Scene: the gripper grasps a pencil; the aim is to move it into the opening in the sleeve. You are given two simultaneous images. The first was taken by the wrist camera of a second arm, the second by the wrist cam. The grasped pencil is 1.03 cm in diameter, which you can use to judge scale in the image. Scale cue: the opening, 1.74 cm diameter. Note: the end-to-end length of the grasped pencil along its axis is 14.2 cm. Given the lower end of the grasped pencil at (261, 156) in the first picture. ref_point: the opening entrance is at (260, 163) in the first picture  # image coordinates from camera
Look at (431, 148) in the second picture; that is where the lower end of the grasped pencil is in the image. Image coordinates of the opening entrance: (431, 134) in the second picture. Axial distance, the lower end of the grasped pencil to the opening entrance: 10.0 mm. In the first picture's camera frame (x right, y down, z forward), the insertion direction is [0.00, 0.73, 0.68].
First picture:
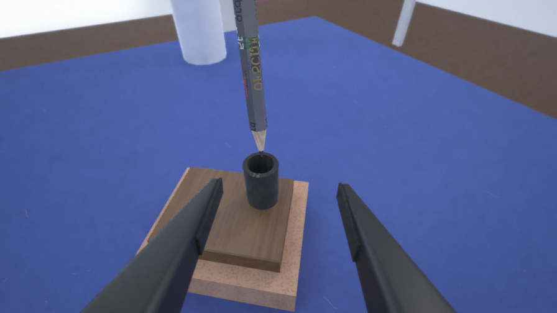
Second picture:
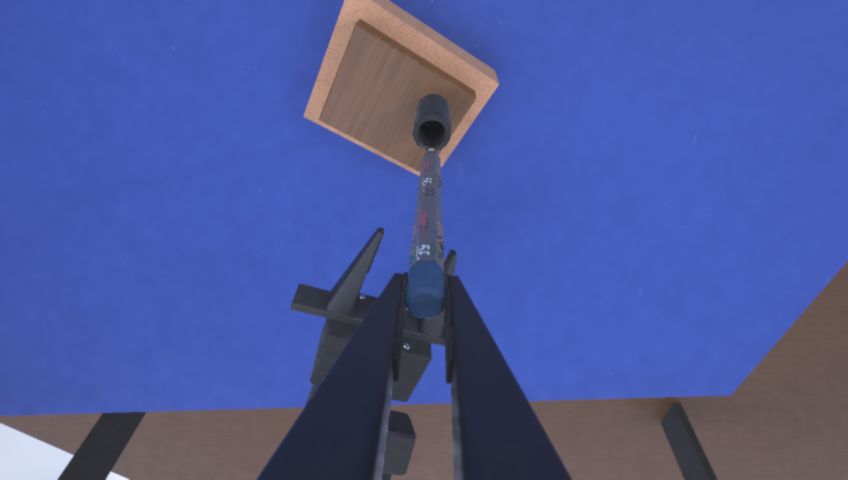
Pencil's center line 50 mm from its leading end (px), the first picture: (252, 72)
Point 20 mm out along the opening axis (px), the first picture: (258, 139)
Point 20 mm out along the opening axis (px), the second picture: (430, 150)
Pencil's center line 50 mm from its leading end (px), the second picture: (430, 178)
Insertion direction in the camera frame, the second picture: [0.04, -0.67, 0.74]
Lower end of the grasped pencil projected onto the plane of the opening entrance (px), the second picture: (431, 140)
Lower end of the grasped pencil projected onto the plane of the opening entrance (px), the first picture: (262, 168)
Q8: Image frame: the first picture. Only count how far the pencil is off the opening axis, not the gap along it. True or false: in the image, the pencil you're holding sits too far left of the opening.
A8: False
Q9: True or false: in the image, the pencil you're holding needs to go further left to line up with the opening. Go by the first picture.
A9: True
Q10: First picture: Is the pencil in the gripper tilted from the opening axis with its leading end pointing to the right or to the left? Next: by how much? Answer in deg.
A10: Right, 2°
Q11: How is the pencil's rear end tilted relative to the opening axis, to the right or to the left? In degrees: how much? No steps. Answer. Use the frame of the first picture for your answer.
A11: Left, 2°
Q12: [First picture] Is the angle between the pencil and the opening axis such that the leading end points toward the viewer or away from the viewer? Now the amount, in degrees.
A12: Toward, 12°
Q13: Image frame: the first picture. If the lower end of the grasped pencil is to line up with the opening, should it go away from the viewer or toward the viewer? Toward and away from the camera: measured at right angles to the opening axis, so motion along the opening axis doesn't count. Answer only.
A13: Away
